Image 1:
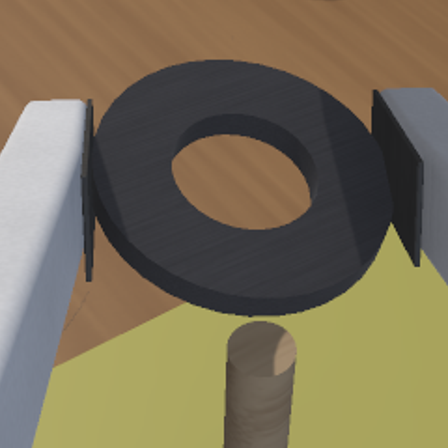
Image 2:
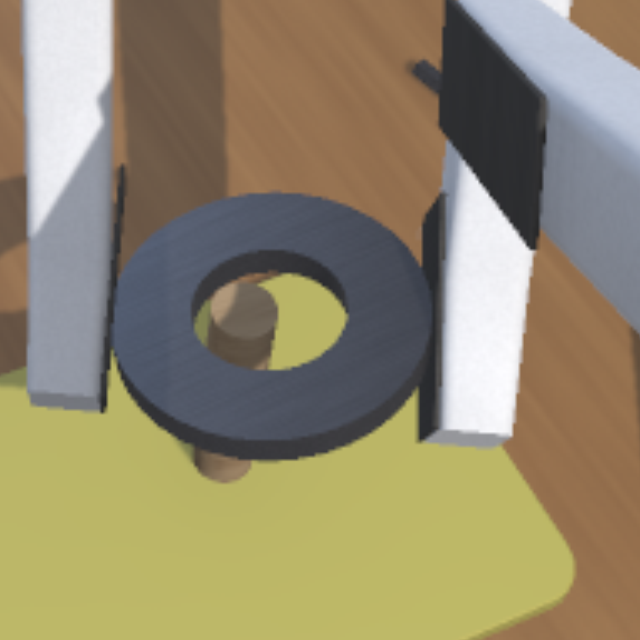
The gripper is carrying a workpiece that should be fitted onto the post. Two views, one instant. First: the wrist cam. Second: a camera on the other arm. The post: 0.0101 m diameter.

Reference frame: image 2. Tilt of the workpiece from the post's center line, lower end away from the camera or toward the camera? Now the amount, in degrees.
Toward, 5°

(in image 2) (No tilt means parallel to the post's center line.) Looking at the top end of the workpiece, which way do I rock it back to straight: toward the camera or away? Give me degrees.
Toward the camera, 5°

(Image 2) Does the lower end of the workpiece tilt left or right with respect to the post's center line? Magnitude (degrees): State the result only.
Right, 10°

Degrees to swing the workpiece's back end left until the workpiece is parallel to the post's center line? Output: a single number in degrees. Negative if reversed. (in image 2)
-10

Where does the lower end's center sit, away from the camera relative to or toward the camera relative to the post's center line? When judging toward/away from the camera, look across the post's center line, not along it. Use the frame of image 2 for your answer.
Toward

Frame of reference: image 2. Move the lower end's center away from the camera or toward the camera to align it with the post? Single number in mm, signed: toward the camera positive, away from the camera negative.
-14.6

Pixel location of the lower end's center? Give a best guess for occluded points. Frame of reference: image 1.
(238, 190)

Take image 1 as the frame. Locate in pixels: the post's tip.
(261, 348)

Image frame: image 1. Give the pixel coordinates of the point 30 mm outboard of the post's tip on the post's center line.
(270, 204)

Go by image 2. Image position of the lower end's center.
(270, 330)

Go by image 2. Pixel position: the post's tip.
(244, 309)

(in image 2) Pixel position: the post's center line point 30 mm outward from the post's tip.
(263, 186)

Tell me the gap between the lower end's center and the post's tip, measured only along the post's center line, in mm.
17.4 mm

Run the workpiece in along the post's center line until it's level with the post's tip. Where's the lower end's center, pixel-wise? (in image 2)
(259, 398)

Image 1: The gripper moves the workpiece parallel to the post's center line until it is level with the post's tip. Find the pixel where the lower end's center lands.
(235, 269)
